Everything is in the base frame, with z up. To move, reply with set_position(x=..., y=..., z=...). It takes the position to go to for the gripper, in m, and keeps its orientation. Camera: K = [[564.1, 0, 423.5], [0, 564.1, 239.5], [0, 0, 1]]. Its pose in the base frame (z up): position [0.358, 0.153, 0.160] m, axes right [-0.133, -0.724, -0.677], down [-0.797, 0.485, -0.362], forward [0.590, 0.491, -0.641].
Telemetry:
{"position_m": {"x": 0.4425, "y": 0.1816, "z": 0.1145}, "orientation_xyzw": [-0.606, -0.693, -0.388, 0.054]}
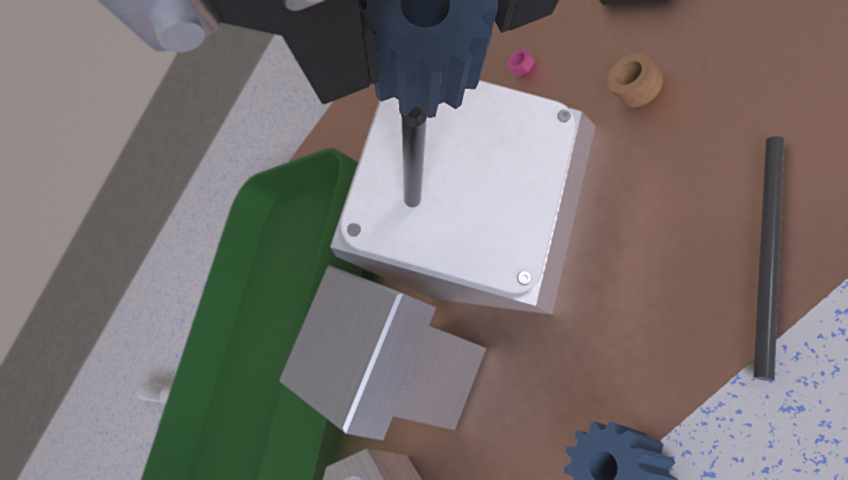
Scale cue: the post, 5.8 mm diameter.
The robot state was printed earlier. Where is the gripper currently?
{"x": 0.4425, "y": 0.1816, "z": 0.1145}
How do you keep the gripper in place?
set_position(x=0.4425, y=0.1816, z=0.1145)
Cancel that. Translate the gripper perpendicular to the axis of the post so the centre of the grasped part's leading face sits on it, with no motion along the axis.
set_position(x=0.4422, y=0.1828, z=0.1154)
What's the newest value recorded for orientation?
[-0.606, -0.693, -0.388, 0.054]
